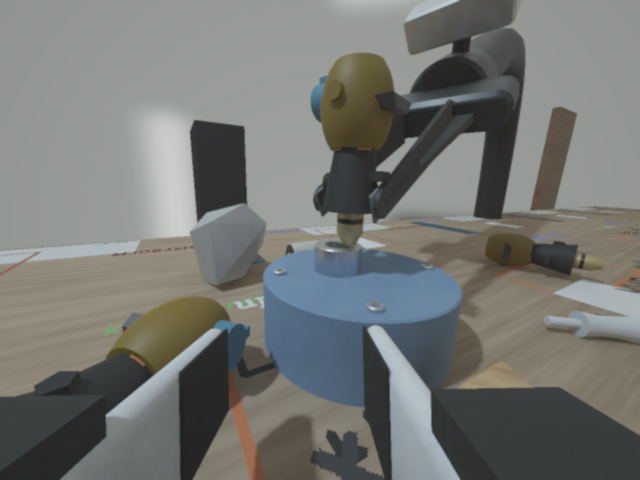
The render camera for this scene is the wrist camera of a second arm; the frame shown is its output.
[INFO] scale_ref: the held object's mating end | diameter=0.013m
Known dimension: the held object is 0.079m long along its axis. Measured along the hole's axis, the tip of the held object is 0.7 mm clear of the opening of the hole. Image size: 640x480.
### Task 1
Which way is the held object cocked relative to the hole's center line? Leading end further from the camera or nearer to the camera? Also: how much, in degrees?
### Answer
0.0°
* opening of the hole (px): (338, 244)
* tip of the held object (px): (348, 243)
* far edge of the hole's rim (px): (339, 241)
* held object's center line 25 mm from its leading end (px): (351, 193)
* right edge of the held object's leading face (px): (355, 244)
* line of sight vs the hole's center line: 75.8°
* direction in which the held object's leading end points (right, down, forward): [-0.03, 0.97, 0.22]
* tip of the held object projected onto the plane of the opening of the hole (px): (348, 245)
